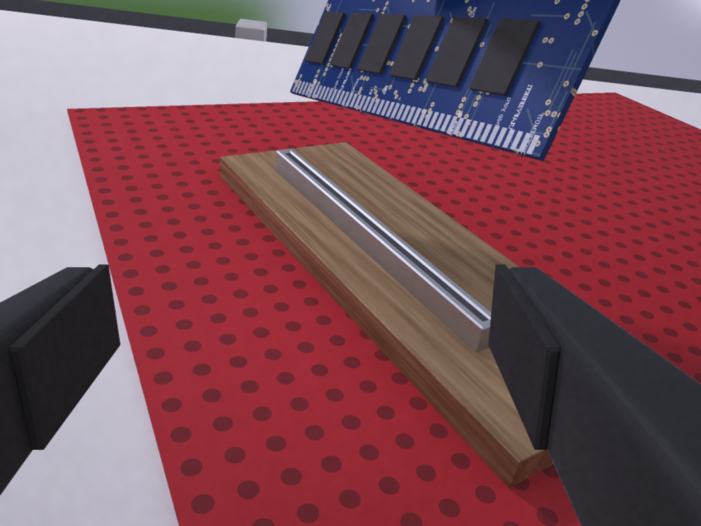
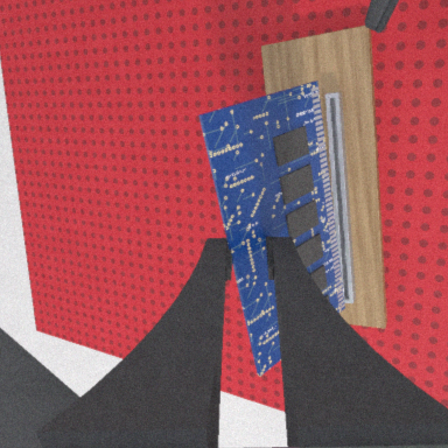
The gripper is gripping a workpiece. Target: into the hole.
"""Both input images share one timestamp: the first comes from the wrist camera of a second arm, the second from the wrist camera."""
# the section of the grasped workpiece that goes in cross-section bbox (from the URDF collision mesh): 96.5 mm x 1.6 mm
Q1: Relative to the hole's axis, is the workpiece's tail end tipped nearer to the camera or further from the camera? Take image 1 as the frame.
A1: Further
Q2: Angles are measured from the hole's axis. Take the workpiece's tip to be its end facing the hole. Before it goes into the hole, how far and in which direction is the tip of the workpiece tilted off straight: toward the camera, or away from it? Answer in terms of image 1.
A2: 26° toward the camera
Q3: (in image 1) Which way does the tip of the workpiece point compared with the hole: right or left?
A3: Left
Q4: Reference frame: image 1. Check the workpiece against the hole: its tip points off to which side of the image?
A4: Left
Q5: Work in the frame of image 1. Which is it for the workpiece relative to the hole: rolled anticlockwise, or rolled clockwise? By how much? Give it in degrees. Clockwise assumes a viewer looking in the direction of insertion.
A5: Clockwise, 3°
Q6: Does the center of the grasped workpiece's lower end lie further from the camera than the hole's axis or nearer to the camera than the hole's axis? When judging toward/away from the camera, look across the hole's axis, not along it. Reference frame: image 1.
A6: Nearer
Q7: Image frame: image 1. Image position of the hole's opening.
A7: [367, 219]
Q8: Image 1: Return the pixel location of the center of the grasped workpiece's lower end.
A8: [384, 118]
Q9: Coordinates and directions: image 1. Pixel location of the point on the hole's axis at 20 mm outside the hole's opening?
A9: [378, 151]
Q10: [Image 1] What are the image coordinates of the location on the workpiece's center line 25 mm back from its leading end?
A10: [428, 18]
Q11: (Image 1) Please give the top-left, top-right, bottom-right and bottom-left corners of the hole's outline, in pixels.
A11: [287, 154], [293, 153], [483, 312], [476, 314]
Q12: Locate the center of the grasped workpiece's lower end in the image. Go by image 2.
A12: [331, 205]
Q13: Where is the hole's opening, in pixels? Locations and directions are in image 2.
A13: [339, 202]
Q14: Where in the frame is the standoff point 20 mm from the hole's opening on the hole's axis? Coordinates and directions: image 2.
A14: [329, 213]
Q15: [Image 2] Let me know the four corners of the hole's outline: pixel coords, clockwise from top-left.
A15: [330, 102], [334, 102], [348, 295], [344, 295]
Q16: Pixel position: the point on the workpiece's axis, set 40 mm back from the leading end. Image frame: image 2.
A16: [254, 249]
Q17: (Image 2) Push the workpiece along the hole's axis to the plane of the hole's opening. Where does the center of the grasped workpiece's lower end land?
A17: [347, 190]
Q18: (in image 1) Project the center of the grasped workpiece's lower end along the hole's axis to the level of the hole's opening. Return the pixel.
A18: [366, 232]
